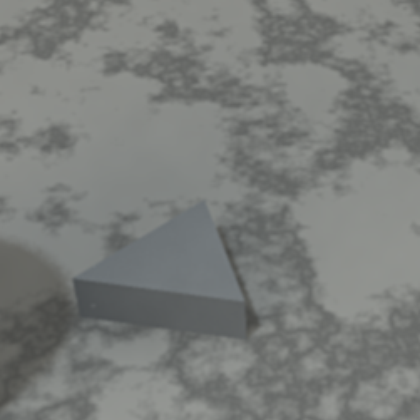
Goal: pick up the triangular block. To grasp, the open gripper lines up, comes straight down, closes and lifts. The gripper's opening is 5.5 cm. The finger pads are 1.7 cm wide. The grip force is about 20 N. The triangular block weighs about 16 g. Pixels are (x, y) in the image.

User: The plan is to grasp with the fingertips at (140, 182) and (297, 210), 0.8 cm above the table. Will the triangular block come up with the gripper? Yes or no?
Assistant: No
